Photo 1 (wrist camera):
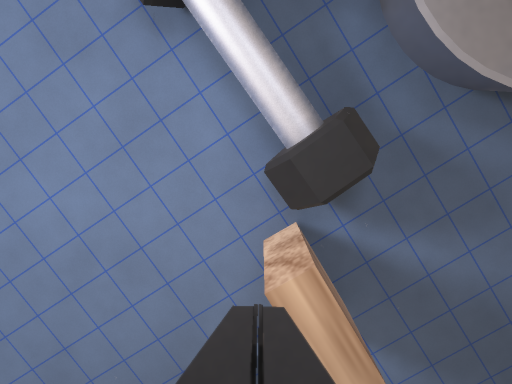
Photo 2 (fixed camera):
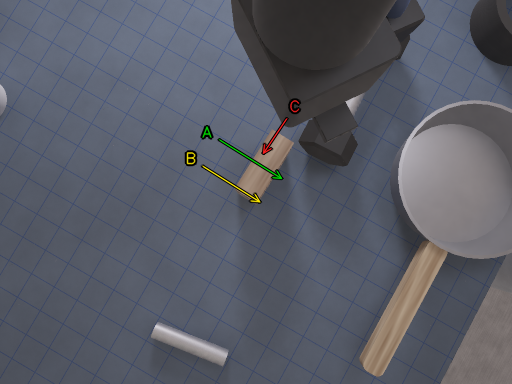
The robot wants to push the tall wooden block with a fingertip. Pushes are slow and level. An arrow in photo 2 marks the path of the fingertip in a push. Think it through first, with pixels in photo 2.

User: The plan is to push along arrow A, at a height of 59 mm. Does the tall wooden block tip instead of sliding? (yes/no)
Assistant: Center of mass: (263, 170)
Path: (219, 139) to (281, 178)
The push is 59 mm up, and the edge of the base is 12 mm past the center of mass.
Tipping takes table friction over about 0.2, and most tables have more.
Answer: yes
